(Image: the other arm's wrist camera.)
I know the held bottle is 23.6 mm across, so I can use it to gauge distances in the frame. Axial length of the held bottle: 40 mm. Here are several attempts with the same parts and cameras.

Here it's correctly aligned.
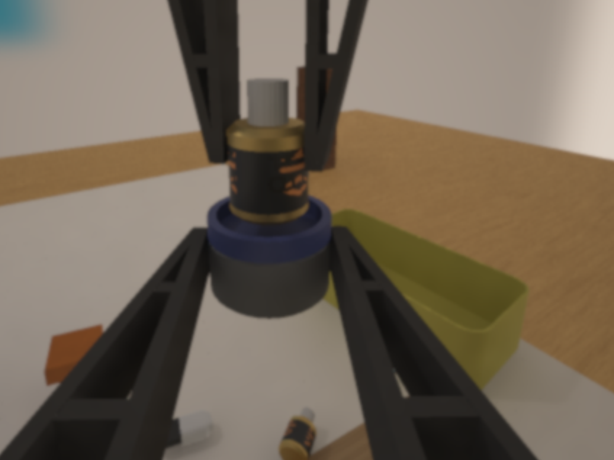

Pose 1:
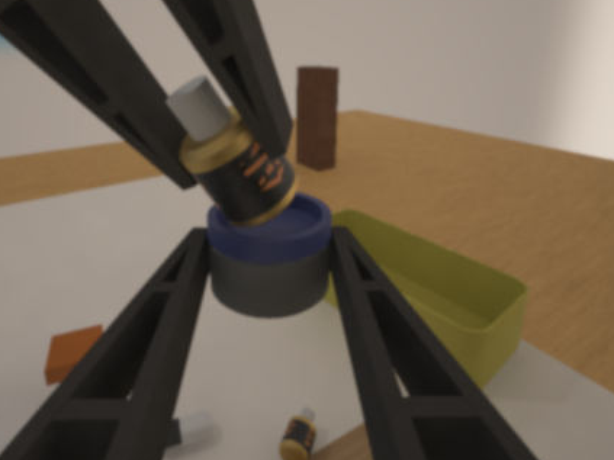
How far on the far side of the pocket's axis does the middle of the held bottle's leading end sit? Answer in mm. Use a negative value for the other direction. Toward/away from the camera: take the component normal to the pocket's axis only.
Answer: -4.3
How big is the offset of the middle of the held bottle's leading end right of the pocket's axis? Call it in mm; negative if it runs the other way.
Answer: -1.1
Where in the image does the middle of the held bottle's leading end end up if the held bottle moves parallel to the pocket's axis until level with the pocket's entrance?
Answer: (265, 217)
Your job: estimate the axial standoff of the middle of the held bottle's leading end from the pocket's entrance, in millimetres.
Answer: 5.3

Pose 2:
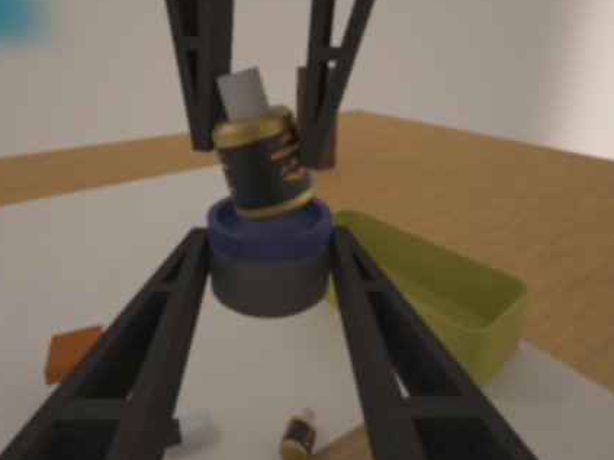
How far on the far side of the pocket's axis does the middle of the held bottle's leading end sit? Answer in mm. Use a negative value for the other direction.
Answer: -4.4
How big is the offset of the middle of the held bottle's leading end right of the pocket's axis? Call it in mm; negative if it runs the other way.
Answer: 2.3
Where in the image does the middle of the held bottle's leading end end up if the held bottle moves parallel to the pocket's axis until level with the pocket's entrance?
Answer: (277, 217)
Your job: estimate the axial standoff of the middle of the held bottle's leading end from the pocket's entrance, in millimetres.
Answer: 4.0

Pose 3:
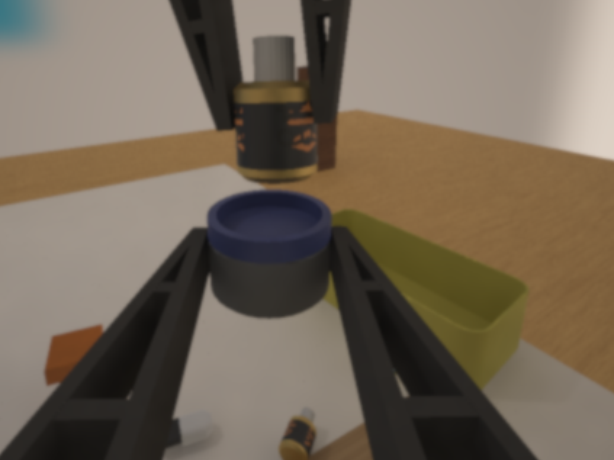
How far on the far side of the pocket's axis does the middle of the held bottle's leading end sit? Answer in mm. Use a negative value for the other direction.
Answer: -0.6
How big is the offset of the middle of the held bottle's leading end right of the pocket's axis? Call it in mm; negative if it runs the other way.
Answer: 2.6
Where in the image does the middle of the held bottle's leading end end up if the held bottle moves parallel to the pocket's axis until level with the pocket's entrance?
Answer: (277, 212)
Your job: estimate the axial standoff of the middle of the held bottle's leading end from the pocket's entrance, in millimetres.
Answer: 11.6
